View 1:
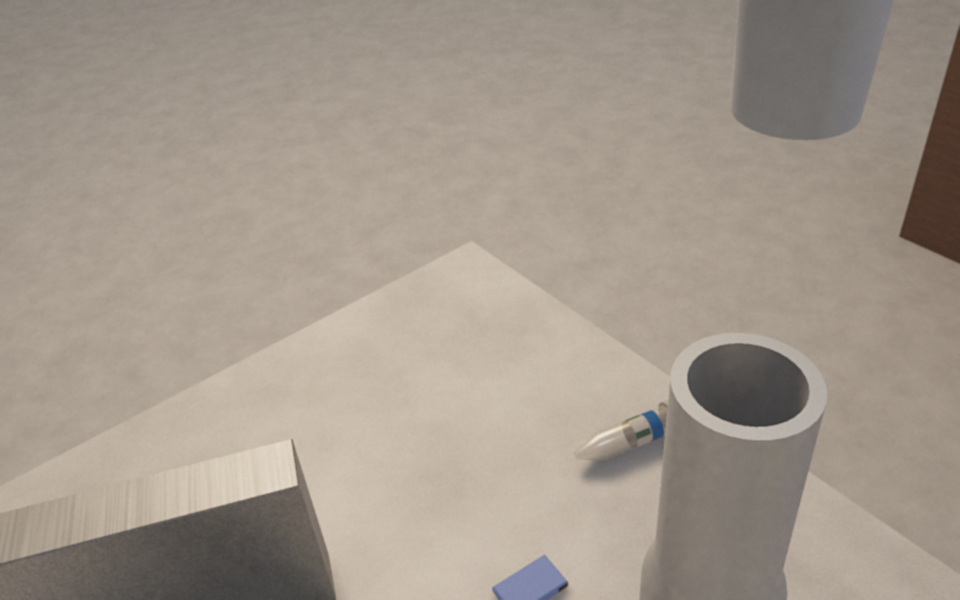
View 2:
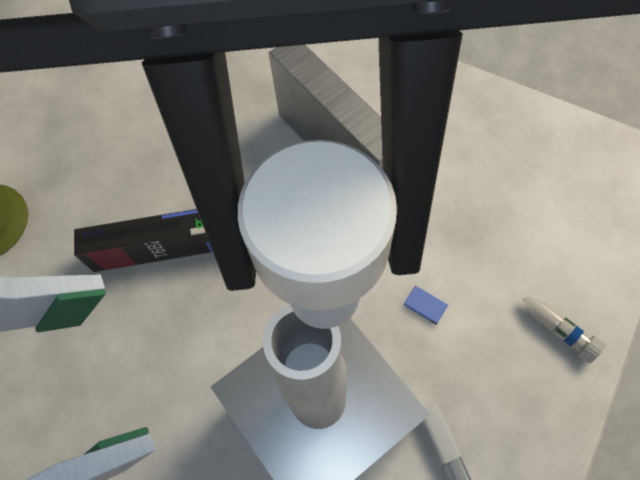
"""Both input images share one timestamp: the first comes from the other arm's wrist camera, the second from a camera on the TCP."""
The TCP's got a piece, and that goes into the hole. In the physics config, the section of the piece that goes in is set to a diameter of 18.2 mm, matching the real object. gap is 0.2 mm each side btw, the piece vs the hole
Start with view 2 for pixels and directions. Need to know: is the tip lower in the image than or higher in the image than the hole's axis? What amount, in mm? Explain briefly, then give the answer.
Tip at [324, 293], hole at [301, 339]
Gap along the axis ≈ 43.1 mm
Pushed straight in, it lands at [328, 338]
Its miss has a component of 1.5 px toward the top of the picture
Scale that way ≈ 3.28 px/mm
Offset = 1.5 / 3.28 = 0.5 mm
So: higher, 0.5 mm
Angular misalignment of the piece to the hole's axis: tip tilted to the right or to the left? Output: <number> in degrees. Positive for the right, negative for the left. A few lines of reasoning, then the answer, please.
Tip at [324, 293]
30 mm back along its center line: [320, 243]
If it were straight, that would be at [320, 243]
The difference has a component of 0.0 px to the left
At about 5.42 px/mm, that's 0.0 / 5.42 = 0.0 mm
Its tail end leans asin(0.0 / 30) = 0° that way
So: 0
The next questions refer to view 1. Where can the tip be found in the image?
[794, 109]
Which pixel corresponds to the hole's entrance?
[747, 382]
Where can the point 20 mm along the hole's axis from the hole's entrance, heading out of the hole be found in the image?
[764, 283]
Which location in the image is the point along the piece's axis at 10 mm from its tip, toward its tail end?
[807, 36]
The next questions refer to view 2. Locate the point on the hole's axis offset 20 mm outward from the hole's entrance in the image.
[297, 322]
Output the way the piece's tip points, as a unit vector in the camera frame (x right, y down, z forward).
[0.04, 0.40, 0.92]
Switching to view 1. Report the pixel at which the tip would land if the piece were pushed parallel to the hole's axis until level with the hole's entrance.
[753, 349]
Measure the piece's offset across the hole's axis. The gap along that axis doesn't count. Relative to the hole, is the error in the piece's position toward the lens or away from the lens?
Away from the lens
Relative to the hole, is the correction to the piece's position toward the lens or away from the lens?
Toward the lens
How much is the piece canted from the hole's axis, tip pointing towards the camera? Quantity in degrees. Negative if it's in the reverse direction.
0
